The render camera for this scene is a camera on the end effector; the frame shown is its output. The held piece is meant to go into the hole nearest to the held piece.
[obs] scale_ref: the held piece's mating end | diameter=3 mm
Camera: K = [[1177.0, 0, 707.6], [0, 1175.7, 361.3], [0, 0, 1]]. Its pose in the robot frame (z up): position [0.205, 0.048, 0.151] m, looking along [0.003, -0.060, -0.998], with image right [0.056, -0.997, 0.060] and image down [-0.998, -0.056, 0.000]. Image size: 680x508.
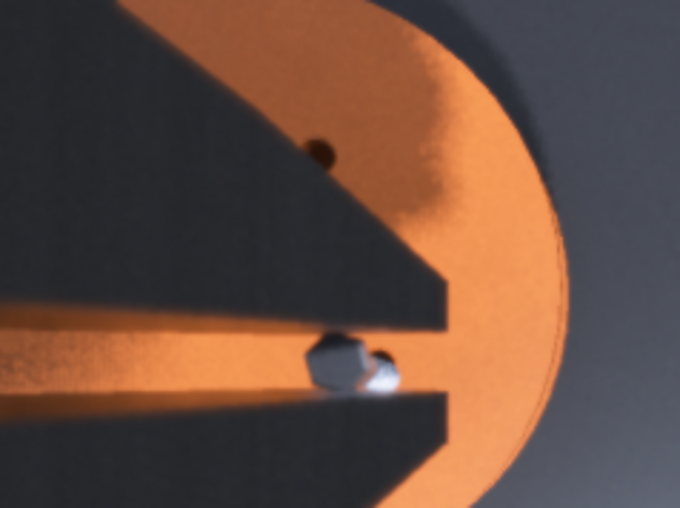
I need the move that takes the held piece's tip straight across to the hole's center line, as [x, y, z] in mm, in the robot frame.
[0.6, 4.3, 0.0]

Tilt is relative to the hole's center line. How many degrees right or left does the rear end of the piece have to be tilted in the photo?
2° left.

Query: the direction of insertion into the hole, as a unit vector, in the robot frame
[0.00, 0.00, -1.00]

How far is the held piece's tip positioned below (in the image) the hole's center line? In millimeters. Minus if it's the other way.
0.9

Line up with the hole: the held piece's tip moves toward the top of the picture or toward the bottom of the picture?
Up

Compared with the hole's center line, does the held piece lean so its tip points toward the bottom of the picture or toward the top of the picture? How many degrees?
Down, 4 deg

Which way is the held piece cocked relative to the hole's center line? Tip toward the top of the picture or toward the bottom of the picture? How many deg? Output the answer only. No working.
Down, 4 deg

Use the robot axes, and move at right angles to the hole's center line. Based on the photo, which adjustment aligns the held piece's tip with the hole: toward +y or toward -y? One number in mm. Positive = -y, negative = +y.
-4.3
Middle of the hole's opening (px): x=375, y=367
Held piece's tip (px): x=384, y=377
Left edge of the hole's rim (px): x=356, y=367
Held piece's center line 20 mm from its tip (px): x=339, y=362
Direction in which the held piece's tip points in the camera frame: [-0.09, 0.07, 0.99]

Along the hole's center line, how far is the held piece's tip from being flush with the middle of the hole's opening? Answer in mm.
Can't tell exactly when looking along the axis: about 9 to 24 mm. A look from the side would help.
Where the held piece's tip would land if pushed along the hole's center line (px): x=414, y=375
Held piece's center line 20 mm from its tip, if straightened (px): x=332, y=380
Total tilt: 4 deg
